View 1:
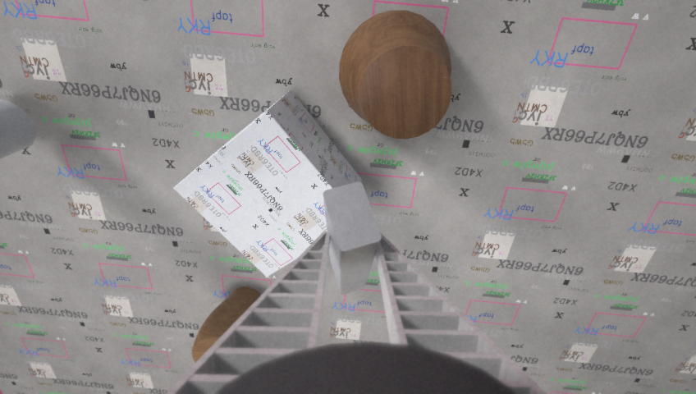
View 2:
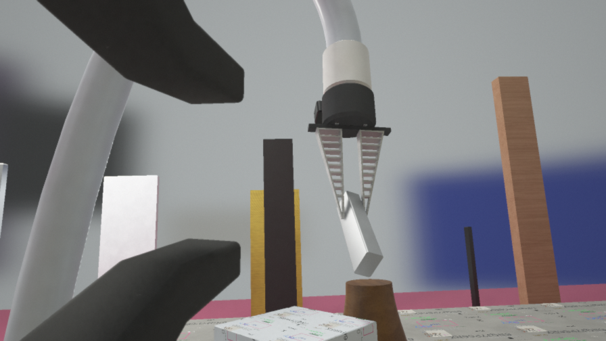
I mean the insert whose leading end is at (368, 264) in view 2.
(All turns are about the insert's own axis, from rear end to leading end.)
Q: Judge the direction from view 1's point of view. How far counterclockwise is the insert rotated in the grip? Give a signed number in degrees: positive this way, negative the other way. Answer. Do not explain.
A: 18
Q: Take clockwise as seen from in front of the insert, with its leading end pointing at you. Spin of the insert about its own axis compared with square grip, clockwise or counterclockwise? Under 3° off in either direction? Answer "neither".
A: clockwise
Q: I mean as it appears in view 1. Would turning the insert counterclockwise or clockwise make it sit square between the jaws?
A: clockwise
